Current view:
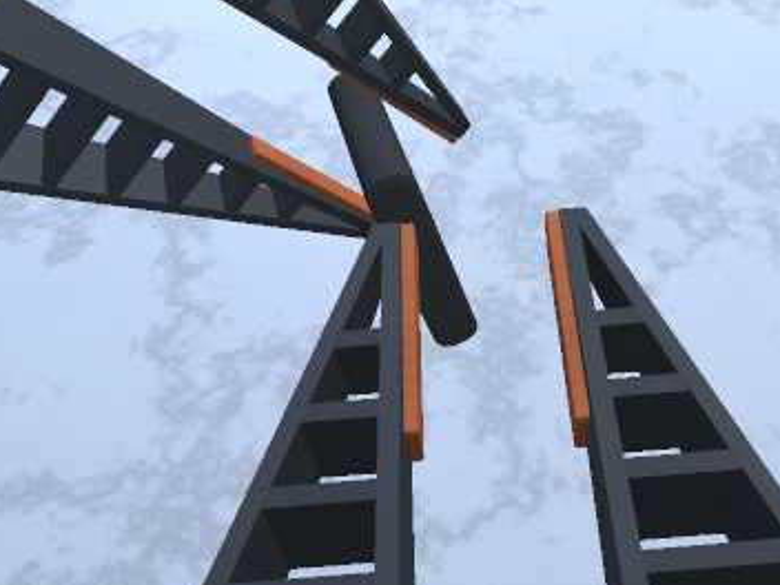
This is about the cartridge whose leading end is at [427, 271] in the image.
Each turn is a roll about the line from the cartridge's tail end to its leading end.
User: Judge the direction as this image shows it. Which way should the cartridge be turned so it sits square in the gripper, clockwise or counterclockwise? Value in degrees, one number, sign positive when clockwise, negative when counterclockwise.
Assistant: -30

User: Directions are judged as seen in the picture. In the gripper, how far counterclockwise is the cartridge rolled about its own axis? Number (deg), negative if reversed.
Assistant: -30

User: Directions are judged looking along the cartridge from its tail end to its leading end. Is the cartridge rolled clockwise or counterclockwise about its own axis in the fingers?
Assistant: counterclockwise

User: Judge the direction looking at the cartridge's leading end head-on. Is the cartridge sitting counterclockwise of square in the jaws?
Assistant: no
